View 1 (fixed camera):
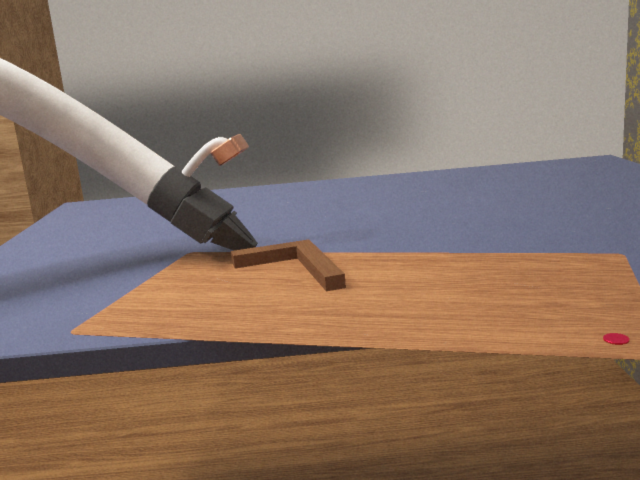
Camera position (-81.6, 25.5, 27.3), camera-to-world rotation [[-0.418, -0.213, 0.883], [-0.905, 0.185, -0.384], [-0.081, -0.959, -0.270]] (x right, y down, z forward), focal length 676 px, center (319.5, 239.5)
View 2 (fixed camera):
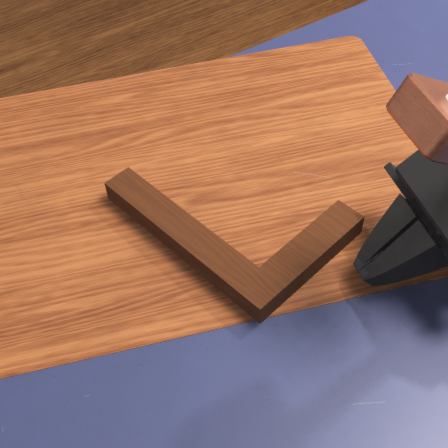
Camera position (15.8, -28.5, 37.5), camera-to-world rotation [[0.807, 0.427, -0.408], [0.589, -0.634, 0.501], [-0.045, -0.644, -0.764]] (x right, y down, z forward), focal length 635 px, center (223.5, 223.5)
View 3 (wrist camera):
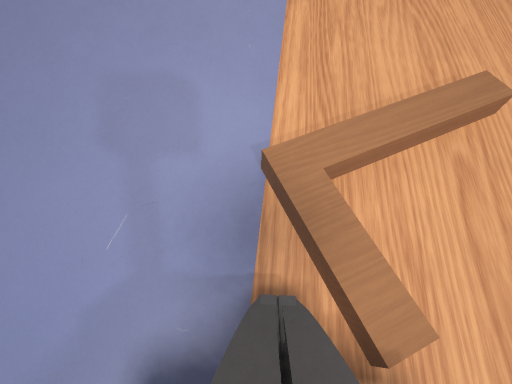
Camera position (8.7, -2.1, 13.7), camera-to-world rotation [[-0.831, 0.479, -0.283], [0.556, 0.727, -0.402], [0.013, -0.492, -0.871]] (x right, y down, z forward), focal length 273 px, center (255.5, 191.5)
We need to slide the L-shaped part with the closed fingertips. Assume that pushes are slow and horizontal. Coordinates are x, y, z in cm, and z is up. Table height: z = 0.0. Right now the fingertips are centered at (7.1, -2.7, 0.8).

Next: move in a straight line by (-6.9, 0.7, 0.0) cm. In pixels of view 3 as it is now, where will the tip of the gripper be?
(397, 238)

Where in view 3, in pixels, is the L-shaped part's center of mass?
(378, 165)

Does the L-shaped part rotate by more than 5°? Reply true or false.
true
